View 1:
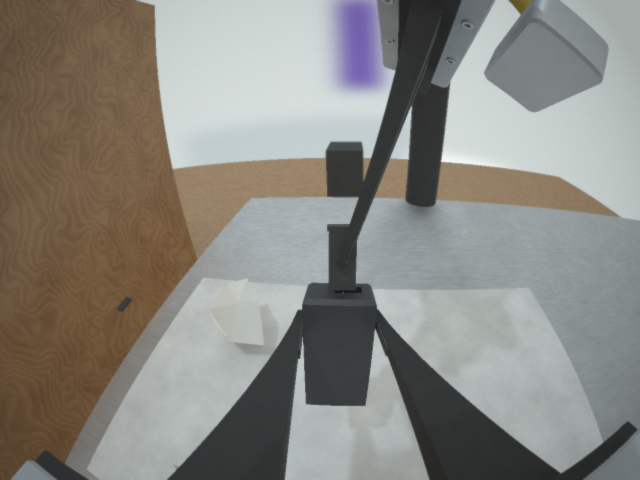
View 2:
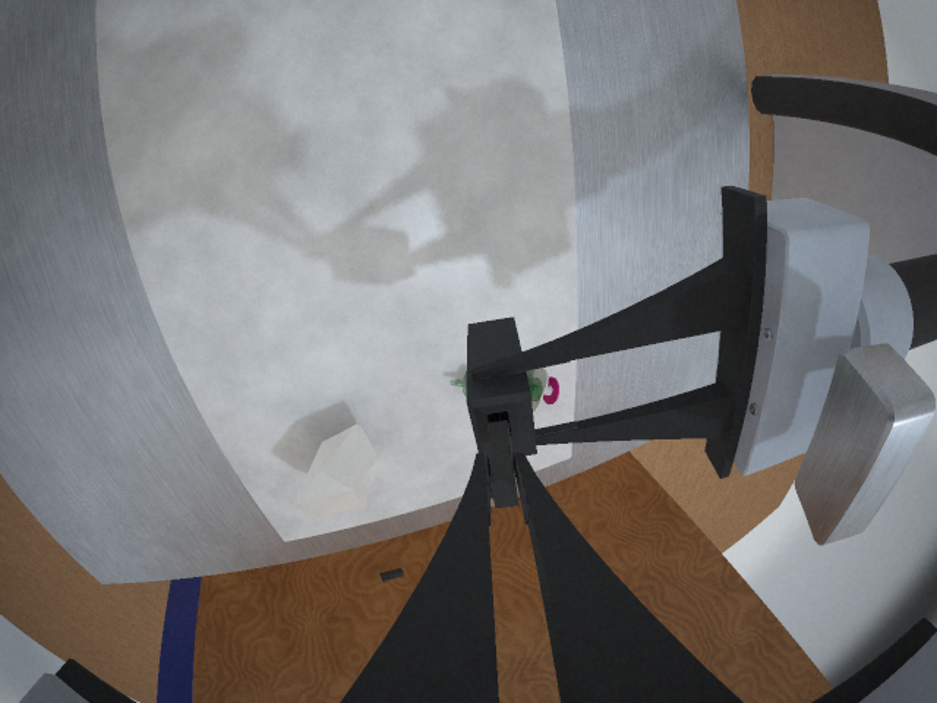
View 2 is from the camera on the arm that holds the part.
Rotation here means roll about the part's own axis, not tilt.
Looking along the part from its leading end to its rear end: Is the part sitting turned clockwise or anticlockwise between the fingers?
clockwise

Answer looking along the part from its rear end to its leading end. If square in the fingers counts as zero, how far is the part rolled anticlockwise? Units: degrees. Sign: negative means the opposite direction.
+10
